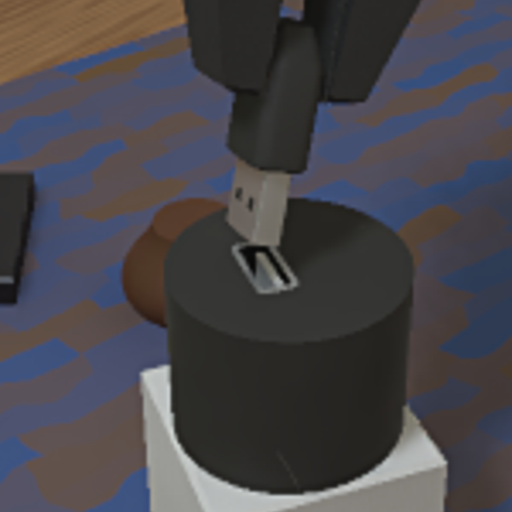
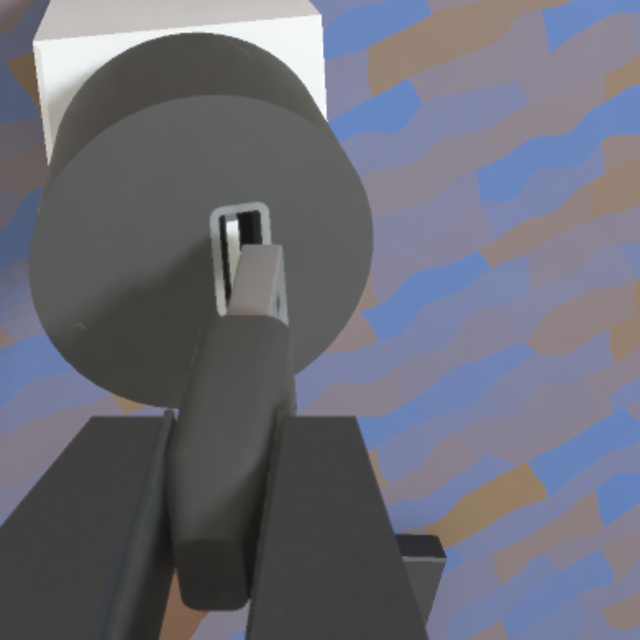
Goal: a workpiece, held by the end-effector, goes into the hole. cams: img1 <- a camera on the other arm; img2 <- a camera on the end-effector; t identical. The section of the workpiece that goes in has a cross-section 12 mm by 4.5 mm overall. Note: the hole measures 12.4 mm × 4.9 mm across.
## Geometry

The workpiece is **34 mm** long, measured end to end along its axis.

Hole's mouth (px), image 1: (264, 265)
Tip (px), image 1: (252, 234)
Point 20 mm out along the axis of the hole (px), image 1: (263, 157)
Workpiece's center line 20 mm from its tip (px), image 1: (273, 109)
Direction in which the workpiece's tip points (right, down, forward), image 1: [-0.18, 0.95, 0.26]
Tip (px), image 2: (265, 284)
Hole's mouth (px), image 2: (243, 260)
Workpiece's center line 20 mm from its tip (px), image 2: (237, 434)
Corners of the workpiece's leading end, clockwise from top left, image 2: (241, 243), (282, 243), (288, 324), (249, 324)
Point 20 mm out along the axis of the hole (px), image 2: (264, 353)
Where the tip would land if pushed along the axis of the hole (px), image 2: (259, 259)
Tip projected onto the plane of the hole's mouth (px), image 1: (252, 267)
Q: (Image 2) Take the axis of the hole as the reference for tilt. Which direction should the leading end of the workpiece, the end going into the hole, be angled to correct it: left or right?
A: left
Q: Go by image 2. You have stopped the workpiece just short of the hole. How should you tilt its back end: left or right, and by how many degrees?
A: Right, 17.4°
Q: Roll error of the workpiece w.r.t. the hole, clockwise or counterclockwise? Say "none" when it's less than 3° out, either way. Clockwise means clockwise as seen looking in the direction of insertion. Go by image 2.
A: none
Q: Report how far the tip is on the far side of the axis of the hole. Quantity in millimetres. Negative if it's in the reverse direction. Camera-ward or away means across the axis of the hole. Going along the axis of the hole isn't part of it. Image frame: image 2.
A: 0.5
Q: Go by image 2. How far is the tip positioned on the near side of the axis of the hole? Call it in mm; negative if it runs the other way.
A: -0.5
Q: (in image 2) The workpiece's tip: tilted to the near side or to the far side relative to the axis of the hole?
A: Near side
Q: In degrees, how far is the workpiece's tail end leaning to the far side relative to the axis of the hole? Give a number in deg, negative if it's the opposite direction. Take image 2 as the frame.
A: 11.4
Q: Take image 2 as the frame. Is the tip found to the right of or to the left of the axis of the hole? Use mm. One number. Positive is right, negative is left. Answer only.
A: 1.8
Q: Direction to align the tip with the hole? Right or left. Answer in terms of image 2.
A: Left
